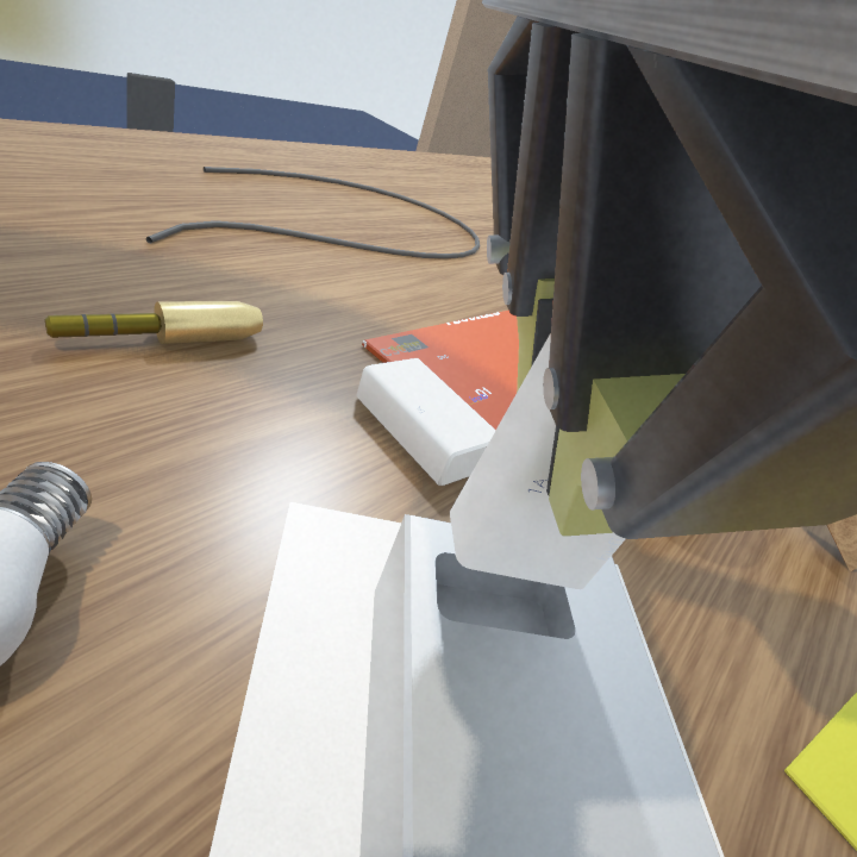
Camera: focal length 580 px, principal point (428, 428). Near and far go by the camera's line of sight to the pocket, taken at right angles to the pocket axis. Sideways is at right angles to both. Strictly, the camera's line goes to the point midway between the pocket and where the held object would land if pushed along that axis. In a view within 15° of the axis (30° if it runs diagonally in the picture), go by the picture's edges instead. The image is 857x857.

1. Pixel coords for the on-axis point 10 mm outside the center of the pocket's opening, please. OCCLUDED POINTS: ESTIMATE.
(526, 557)
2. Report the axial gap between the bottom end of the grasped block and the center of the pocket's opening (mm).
7.7
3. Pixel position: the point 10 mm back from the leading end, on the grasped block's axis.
(542, 511)
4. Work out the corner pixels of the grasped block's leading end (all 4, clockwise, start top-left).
(451, 512), (563, 536), (581, 589), (459, 566)
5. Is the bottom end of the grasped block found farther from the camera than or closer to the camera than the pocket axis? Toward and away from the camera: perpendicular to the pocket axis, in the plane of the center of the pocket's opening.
farther
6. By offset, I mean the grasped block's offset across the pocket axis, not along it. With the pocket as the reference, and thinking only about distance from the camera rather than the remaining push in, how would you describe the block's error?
Further from the camera than the target
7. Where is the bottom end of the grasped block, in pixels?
(515, 550)
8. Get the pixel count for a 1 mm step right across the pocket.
6.0
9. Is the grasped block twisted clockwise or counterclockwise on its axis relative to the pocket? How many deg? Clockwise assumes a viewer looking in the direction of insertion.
3° counterclockwise
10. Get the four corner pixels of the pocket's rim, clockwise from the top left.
(434, 550), (561, 573), (578, 641), (437, 618)
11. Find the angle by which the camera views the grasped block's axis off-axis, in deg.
50
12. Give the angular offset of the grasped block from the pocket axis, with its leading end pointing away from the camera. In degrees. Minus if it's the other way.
-2
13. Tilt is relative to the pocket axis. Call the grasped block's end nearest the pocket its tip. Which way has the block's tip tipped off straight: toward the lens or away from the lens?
Toward the lens, by 2°.
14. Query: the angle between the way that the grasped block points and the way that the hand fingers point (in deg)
22
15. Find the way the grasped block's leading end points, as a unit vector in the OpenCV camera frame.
[-0.36, 0.75, 0.55]
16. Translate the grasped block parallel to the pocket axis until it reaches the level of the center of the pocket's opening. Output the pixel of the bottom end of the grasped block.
(498, 578)
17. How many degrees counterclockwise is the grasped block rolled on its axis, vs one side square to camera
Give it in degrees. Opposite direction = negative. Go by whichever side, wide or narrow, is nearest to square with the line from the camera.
36
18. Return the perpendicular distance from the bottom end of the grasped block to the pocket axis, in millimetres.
3.3
